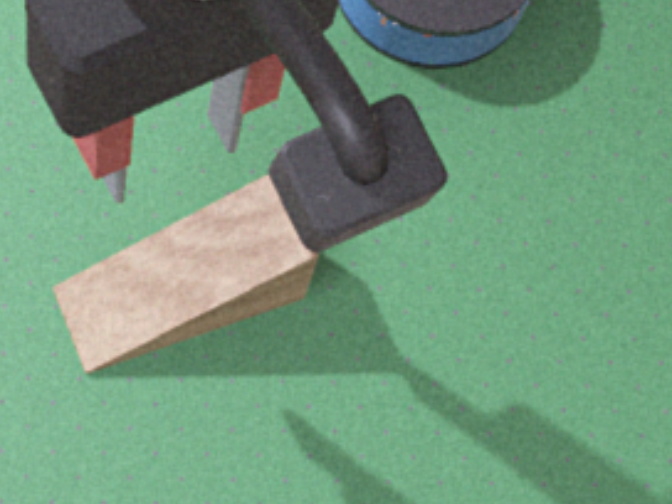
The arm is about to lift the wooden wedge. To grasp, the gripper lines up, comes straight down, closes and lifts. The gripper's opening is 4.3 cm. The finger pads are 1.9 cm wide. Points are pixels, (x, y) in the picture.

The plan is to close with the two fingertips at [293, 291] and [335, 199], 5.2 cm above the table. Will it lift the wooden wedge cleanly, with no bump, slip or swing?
No
